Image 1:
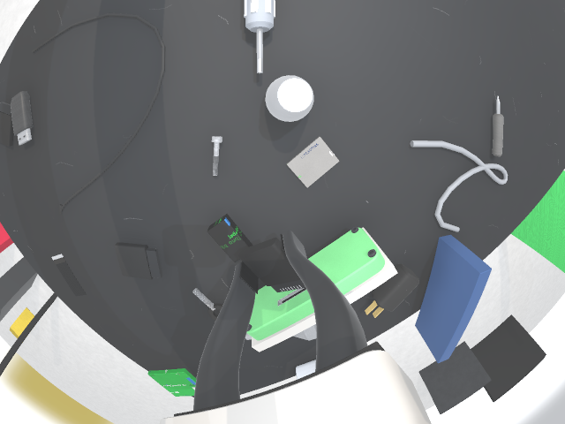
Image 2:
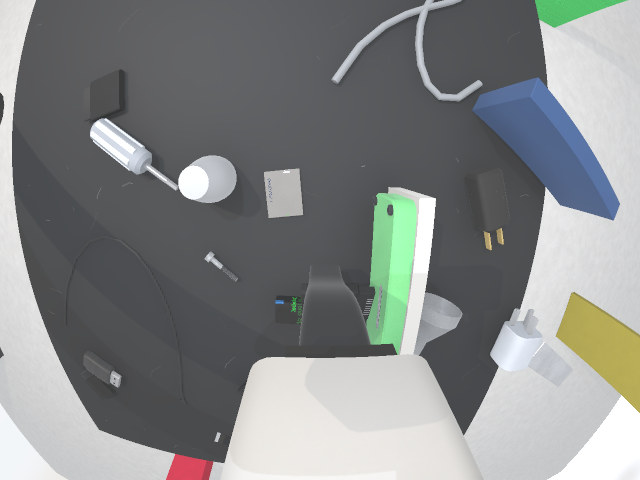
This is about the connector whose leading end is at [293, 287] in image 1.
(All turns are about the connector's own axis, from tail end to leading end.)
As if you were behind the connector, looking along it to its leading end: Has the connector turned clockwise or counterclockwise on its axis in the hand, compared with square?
clockwise
